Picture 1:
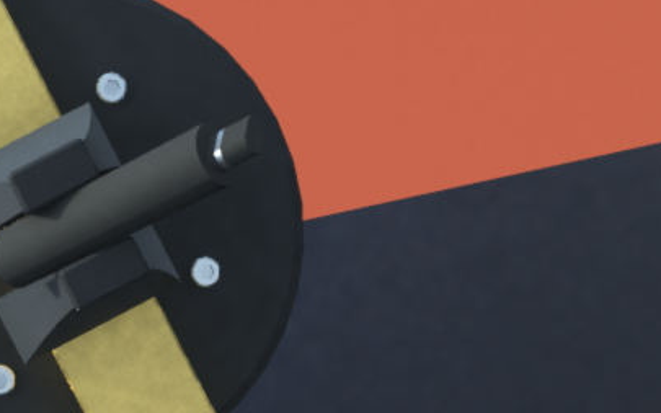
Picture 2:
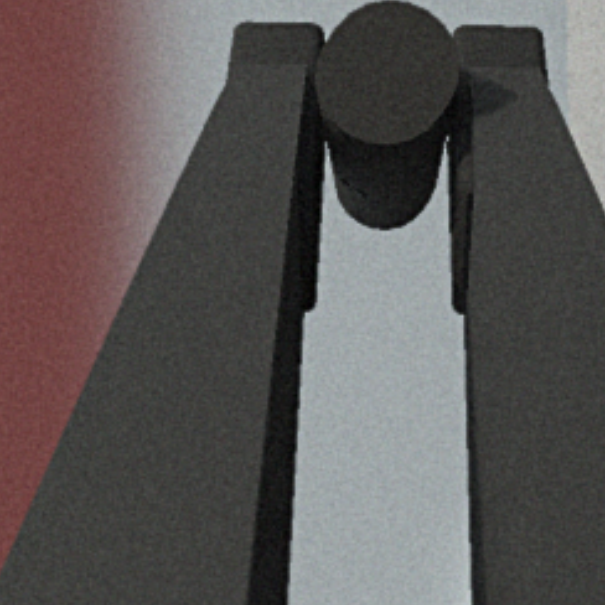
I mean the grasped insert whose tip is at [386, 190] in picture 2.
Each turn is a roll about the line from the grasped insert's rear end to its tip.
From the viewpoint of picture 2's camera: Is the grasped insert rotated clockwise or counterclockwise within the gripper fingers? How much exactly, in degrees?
Clockwise, 31.9 degrees
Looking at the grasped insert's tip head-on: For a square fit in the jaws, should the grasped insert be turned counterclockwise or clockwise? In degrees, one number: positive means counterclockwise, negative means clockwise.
-31.9
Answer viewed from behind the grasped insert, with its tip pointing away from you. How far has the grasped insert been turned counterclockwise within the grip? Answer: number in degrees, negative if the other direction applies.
-31.9
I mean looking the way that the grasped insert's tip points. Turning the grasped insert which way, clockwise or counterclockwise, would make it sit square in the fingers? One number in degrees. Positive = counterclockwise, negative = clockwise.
31.9
